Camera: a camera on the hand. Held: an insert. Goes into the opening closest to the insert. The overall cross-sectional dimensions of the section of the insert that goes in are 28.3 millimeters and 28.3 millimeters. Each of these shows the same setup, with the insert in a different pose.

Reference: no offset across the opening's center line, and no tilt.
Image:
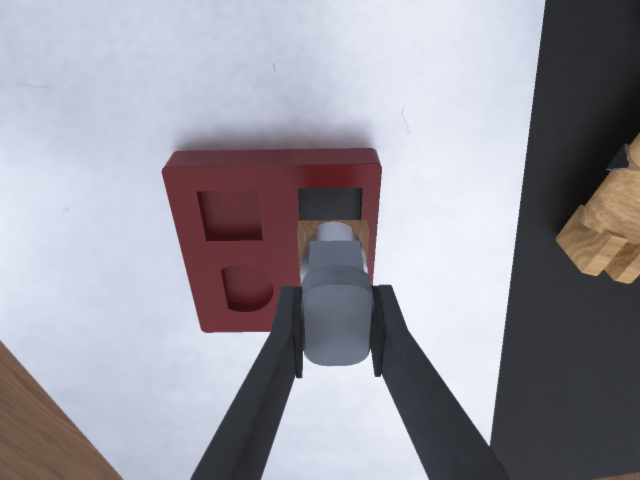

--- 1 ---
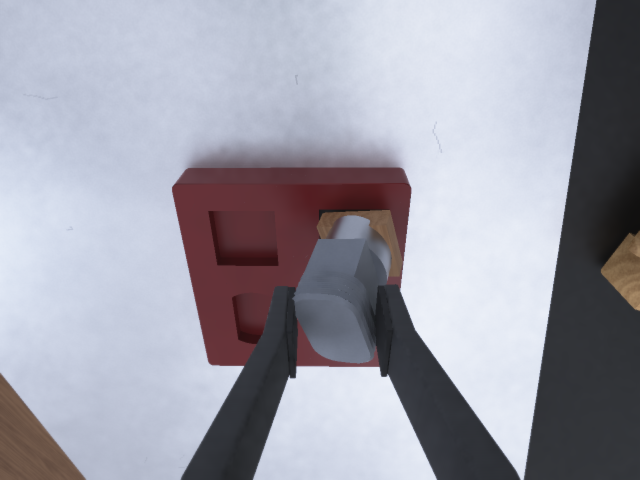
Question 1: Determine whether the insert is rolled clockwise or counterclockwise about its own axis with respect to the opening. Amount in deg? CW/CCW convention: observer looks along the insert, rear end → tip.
Counterclockwise, 15 degrees
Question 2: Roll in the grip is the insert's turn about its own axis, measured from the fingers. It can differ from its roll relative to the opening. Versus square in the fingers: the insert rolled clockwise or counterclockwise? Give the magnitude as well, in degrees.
Counterclockwise, 17 degrees
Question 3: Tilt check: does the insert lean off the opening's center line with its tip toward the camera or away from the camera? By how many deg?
Toward, 12 degrees
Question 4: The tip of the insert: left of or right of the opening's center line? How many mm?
Right, 5 mm
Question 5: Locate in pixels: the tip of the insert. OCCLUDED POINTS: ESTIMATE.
(364, 235)
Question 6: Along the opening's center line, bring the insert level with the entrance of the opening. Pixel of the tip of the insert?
(363, 227)

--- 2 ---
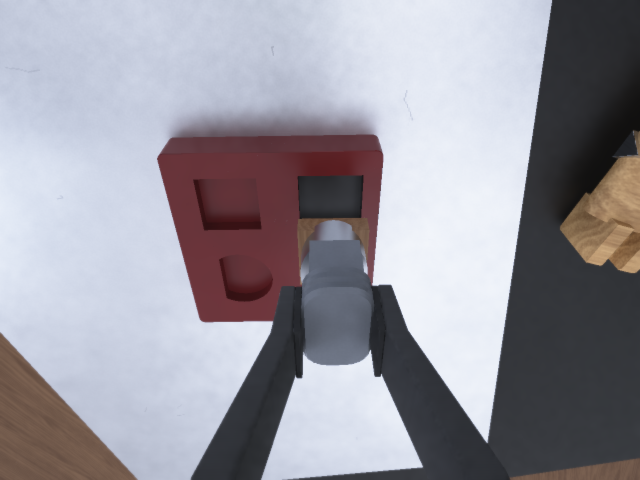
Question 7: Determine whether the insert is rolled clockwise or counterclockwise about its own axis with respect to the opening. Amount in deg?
0 degrees
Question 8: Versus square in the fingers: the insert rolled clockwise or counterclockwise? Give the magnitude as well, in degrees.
0 degrees
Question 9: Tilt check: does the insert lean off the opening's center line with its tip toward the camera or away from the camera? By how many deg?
0 degrees
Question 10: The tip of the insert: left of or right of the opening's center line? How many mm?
0 mm
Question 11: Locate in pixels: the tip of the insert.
(332, 244)
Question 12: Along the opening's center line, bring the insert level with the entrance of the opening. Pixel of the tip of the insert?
(330, 212)

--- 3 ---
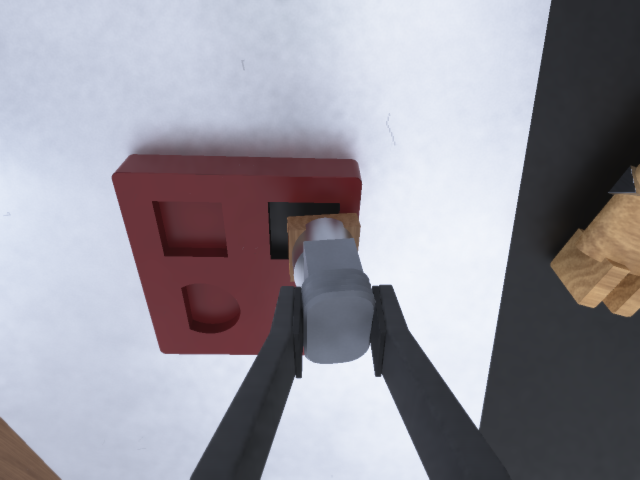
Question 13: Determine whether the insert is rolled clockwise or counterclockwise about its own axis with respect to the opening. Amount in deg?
Counterclockwise, 1 degree
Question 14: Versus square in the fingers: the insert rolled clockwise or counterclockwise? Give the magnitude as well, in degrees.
Clockwise, 2 degrees
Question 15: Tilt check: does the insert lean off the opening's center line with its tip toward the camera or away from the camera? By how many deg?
Toward, 6 degrees
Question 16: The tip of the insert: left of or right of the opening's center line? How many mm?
Right, 7 mm
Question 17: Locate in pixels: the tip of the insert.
(321, 239)
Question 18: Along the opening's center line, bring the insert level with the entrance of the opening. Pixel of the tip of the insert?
(321, 235)

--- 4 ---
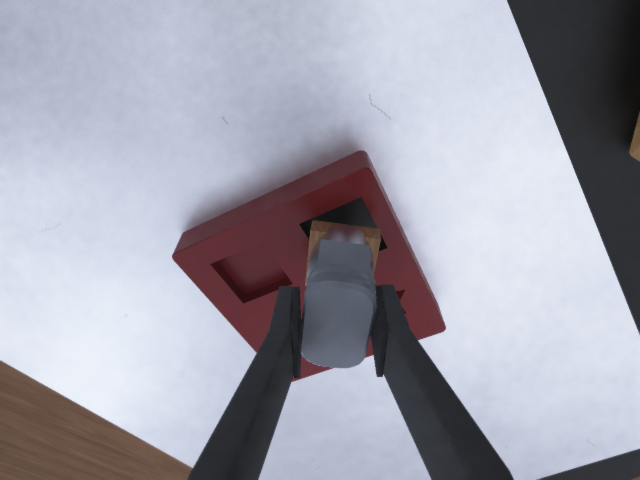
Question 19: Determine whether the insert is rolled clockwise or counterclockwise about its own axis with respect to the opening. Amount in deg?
Clockwise, 32 degrees
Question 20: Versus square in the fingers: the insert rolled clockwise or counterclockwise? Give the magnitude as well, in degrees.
Clockwise, 6 degrees
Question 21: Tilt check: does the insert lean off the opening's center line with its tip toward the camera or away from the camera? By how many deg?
Away, 4 degrees
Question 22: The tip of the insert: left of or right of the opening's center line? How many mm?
Left, 2 mm
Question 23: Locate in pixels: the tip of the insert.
(342, 250)
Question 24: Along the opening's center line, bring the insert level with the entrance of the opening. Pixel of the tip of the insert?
(341, 241)

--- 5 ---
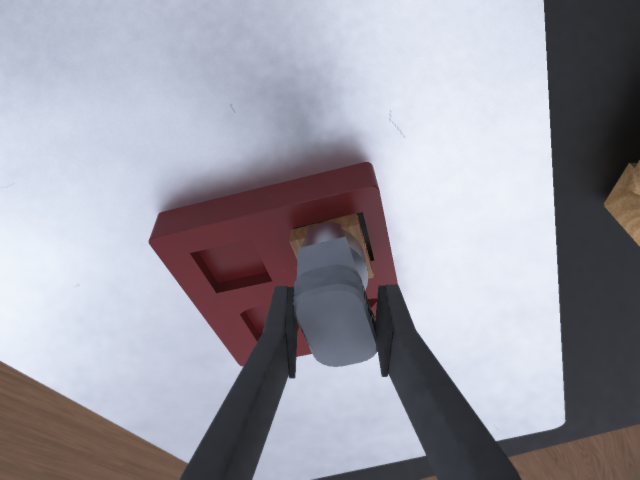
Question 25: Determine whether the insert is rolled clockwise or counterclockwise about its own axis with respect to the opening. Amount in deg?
Counterclockwise, 2 degrees
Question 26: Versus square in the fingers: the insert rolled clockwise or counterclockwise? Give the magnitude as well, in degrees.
Counterclockwise, 16 degrees
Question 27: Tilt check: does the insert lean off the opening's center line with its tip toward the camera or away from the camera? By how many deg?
Away, 8 degrees
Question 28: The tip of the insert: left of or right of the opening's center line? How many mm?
Left, 1 mm
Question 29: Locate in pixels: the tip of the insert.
(332, 246)
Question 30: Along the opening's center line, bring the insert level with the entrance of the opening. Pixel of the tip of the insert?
(331, 243)

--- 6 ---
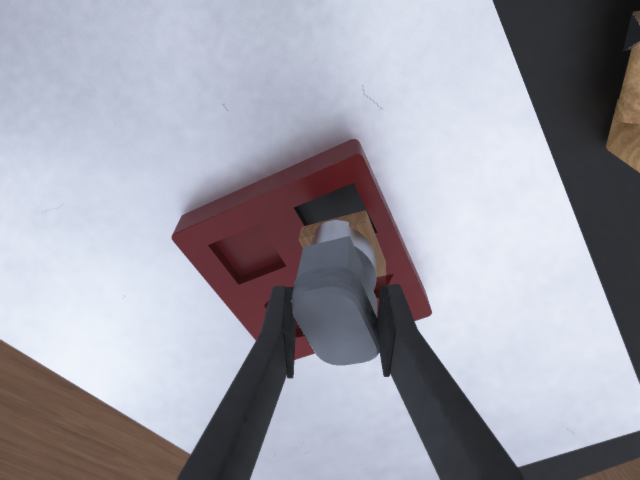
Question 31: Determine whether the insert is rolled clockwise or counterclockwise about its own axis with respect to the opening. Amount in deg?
Clockwise, 4 degrees
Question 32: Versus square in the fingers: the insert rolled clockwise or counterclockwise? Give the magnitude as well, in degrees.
Counterclockwise, 21 degrees
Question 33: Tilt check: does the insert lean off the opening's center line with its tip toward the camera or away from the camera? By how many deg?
Toward, 2 degrees
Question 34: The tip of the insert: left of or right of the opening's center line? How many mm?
Right, 3 mm
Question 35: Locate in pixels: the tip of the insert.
(344, 243)
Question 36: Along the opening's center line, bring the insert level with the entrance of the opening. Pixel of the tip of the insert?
(342, 218)

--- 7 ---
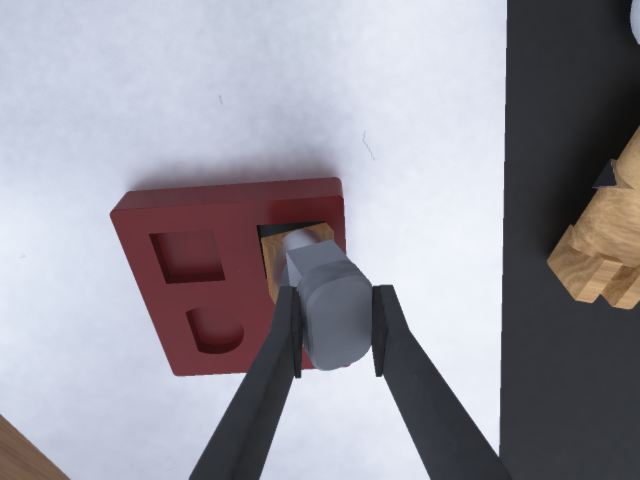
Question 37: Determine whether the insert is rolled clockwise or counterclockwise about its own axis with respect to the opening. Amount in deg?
Clockwise, 1 degree
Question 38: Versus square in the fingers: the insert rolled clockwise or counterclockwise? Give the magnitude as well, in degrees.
Counterclockwise, 3 degrees
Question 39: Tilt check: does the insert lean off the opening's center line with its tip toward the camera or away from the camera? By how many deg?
Away, 6 degrees
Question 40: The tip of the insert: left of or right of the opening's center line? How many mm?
Right, 1 mm
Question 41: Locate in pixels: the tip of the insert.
(296, 257)
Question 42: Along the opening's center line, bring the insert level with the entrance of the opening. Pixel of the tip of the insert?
(296, 247)
